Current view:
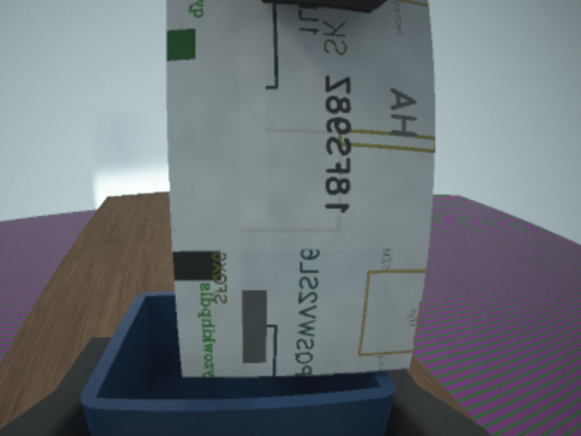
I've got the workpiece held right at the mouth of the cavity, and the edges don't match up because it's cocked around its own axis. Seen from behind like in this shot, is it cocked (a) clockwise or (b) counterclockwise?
a

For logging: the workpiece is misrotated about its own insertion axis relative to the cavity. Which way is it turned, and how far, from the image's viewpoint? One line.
clockwise 3 degrees

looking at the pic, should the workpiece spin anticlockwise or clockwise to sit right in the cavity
anticlockwise

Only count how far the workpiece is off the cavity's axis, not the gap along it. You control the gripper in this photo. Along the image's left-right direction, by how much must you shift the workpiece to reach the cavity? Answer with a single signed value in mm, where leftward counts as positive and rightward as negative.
+11.0 mm

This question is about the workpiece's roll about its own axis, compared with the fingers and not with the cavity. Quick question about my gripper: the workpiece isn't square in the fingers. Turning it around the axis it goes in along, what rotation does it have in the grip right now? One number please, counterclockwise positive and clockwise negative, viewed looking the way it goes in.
-3°

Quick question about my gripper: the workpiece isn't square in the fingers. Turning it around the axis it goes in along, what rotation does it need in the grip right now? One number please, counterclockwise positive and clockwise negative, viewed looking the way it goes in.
3°

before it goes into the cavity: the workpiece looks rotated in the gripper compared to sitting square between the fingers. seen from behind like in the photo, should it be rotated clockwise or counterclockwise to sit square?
counterclockwise
